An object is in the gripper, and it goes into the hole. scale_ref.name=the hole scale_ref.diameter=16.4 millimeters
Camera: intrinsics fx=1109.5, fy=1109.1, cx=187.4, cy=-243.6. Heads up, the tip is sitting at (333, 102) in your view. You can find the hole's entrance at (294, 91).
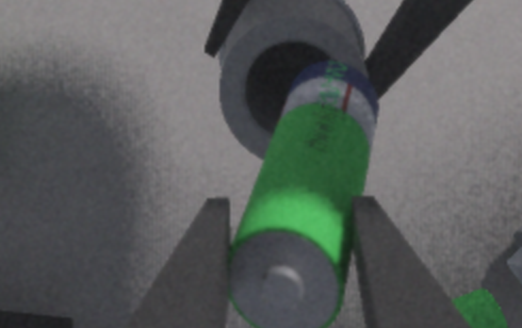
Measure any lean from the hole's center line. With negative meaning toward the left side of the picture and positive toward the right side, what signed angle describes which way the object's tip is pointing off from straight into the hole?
+11°

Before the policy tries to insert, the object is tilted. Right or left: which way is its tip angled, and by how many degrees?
Right, 11 degrees

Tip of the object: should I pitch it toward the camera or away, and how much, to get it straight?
Away, 7°

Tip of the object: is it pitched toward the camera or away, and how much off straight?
Toward, 7°

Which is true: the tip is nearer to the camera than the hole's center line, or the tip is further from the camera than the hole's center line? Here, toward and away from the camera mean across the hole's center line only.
further

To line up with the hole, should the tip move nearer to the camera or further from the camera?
nearer
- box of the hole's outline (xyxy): [244, 42, 344, 141]
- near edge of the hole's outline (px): (287, 42)
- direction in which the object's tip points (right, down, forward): [0.25, -0.12, 0.96]
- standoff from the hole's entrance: 5 mm
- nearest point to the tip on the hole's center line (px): (294, 100)
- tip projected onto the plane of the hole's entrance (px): (332, 93)
